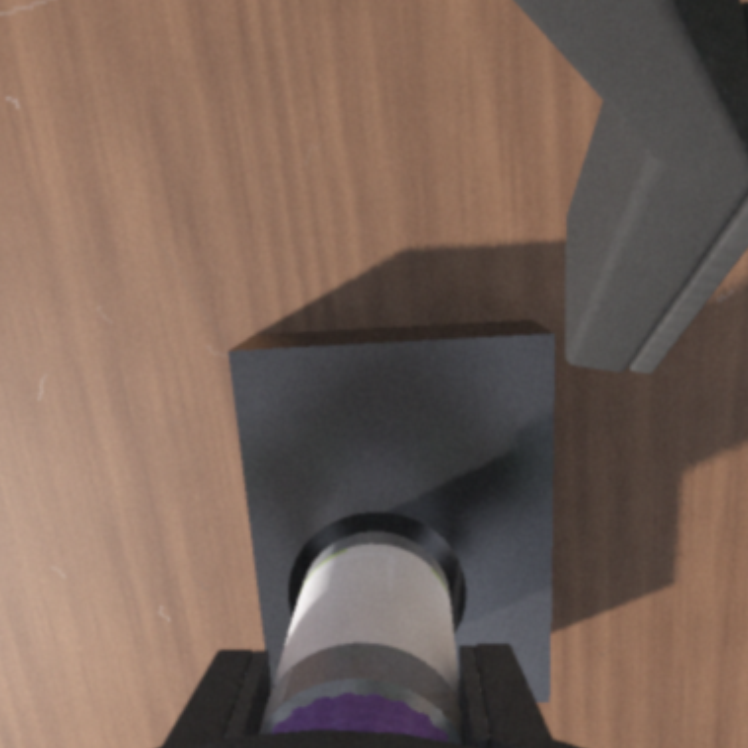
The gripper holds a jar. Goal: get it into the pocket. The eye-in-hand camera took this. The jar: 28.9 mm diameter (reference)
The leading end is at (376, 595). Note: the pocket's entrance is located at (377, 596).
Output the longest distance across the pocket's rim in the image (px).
179 px
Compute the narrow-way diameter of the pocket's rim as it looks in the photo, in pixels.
161 px
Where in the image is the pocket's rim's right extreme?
(466, 602)
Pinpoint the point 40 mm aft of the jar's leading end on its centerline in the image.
(365, 712)
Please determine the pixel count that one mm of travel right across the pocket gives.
4.9
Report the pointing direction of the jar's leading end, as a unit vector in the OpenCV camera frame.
[0.02, -0.32, 0.95]
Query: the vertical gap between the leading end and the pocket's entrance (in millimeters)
1.8 mm
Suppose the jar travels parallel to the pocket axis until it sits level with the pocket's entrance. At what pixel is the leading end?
(376, 591)
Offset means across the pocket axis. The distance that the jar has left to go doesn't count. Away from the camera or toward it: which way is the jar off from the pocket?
toward
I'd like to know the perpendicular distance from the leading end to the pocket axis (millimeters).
1.0 mm
